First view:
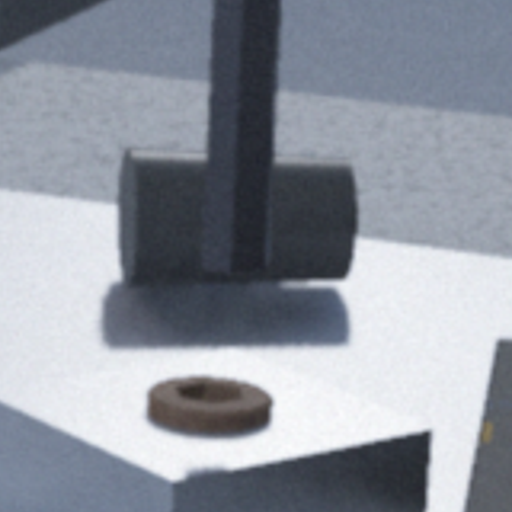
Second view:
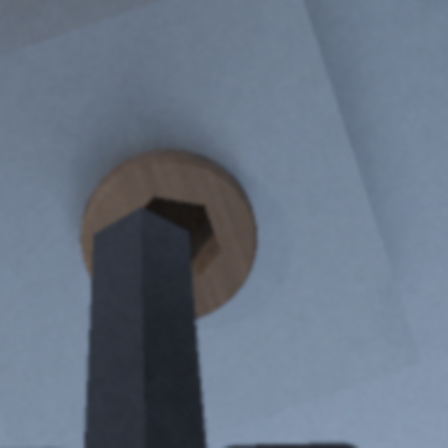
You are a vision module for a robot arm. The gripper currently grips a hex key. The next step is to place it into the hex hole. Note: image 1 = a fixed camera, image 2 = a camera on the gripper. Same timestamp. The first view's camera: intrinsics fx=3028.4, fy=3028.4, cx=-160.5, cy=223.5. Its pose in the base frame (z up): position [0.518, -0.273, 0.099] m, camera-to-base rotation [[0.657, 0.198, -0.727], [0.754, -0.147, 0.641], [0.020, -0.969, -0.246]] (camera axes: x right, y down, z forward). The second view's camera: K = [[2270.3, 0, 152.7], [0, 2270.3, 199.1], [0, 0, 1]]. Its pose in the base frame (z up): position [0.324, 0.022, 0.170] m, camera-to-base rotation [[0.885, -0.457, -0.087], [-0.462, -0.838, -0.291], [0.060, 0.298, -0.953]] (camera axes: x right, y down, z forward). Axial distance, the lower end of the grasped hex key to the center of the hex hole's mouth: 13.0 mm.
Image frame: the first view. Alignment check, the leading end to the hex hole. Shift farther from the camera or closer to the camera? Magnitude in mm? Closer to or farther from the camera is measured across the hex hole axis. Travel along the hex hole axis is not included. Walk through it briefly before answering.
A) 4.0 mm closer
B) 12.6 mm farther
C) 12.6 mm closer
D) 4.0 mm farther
The first view: leading end at [235, 268], hex hole at [210, 392]
The second view: leading end at [141, 257], hex hole at [170, 243]
Let g be the gap along the axis, d the offset away from the first view's camera, and s the offset to the right in the first view
s ≈ 2.0 mm
In the first view it looks 13.6 mm out along the axis: 0.96 g + 0.29 d = 13.6
In the second view it looks -2.3 mm across the axis (right is positive): -0.84 d + 0.54 s = -2.3
Solving: g = 13.0 mm, d = 4.0 mm
Answer: A
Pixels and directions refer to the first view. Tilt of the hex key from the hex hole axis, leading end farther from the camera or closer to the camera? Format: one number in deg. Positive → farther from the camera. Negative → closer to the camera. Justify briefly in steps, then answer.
If it were straight, the hex key would be seen about 75° from end-on
It's seen about 78° from end-on
Its rear end leans 78 - 75 = 3° farther from the camera, so its leading end points closer to the camera
Answer: -3
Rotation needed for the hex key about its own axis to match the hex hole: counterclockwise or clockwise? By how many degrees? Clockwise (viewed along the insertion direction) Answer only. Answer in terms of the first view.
Counterclockwise, 18 deg
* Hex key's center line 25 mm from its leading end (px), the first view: [245, 41]
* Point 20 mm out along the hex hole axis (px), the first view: [219, 214]
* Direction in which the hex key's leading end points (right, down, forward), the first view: [-0.02, 0.98, 0.20]
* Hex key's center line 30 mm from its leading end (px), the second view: [144, 413]
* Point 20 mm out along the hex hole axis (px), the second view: [189, 333]
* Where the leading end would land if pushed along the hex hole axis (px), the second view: [132, 203]
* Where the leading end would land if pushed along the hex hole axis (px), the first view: [229, 383]
